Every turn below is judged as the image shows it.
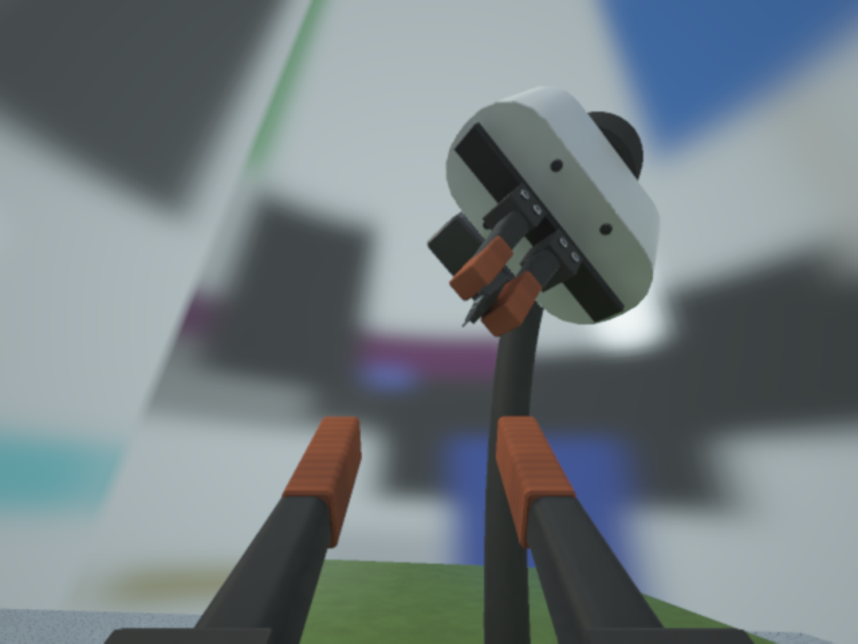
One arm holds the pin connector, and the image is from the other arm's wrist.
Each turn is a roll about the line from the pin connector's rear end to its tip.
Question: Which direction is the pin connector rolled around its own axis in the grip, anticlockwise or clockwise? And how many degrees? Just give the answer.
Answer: anticlockwise, 22.9°
